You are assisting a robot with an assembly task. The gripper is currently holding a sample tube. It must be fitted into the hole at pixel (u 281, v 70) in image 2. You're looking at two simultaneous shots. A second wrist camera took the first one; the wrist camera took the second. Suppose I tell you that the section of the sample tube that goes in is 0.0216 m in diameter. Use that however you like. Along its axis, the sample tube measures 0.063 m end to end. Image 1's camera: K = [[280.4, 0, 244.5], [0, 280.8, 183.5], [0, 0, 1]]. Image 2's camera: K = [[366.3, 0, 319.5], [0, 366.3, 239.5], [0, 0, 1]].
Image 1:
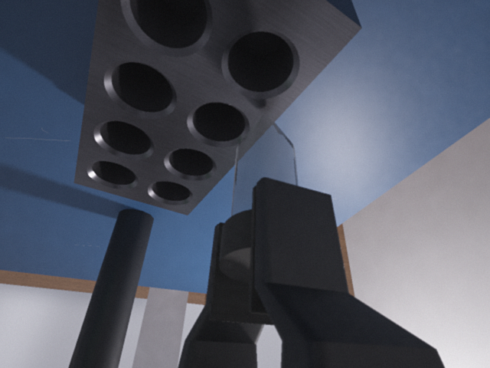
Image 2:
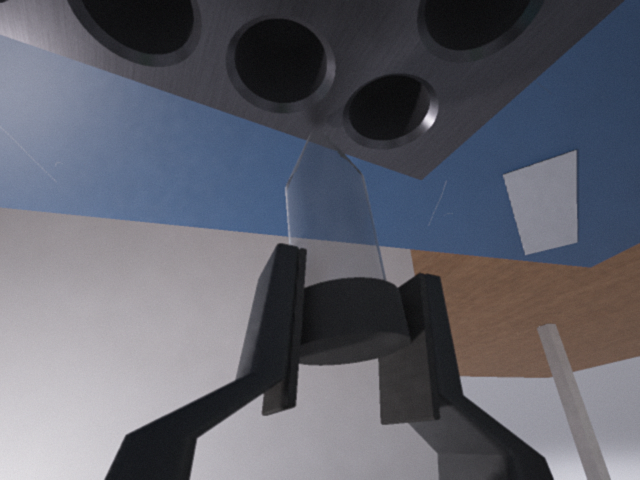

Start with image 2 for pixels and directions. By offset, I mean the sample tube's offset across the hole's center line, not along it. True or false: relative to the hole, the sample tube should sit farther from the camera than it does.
False
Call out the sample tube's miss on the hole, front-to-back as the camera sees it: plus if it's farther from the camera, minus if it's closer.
+19 mm
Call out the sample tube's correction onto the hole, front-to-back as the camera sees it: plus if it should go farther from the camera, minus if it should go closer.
-19 mm
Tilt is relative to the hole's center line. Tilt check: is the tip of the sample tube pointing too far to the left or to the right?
left
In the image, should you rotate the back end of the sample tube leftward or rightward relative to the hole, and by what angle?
Leftward, 5°
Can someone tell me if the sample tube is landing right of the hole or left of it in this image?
It's landing right of it.
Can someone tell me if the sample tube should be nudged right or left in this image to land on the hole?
It should be nudged left.
